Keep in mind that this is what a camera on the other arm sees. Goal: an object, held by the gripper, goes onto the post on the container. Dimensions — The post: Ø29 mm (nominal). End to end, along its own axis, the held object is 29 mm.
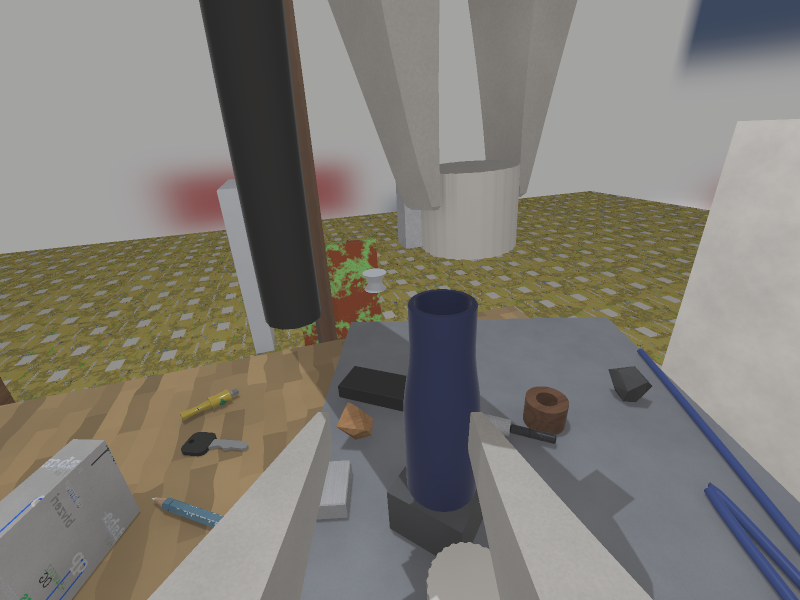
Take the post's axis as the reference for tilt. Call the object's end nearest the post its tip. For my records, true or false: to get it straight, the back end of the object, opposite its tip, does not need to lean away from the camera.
False

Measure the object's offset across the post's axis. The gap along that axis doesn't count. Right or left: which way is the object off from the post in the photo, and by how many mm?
Right, 10 mm

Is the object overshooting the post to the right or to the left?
right

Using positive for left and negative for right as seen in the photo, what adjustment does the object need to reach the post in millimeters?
+10 mm

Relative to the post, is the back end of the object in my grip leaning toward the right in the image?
No

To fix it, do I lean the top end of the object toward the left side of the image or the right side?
Right side

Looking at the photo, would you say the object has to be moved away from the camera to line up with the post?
No

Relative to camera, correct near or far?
Near
